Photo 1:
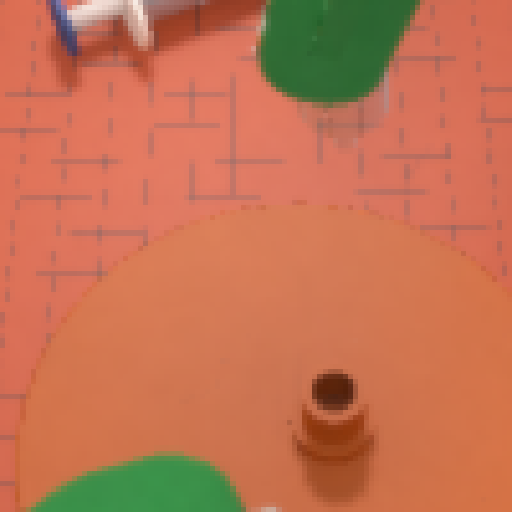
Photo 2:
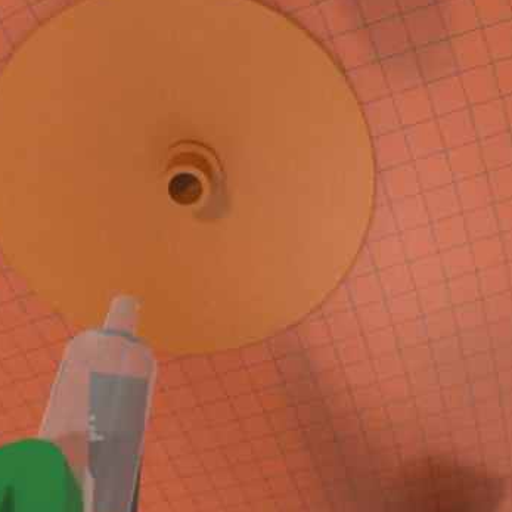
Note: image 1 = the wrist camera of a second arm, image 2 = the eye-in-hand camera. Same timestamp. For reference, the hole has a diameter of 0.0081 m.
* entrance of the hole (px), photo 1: (334, 391)
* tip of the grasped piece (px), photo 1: (345, 140)
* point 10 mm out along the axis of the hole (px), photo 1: (335, 365)
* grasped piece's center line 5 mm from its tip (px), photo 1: (344, 123)
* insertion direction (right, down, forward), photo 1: [0.02, 0.57, 0.82]
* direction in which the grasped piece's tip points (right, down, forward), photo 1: [0.08, 0.44, 0.89]
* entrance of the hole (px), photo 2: (185, 189)
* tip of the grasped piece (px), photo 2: (125, 304)
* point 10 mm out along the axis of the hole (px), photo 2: (180, 205)
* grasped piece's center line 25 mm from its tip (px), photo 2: (92, 435)
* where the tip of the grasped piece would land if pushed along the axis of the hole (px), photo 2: (174, 159)
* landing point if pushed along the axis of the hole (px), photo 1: (337, 353)
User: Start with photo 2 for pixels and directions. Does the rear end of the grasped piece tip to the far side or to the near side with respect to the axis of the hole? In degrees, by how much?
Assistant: far side, 9 degrees
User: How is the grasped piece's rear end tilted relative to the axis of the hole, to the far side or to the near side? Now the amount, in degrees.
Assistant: far side, 9 degrees
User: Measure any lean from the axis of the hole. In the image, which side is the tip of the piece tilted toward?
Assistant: Left
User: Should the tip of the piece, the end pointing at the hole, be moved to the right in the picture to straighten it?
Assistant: Yes
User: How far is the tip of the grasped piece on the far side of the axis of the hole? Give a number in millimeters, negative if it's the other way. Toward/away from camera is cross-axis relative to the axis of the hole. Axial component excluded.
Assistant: -6.2
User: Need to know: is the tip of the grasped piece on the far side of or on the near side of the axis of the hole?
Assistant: near side
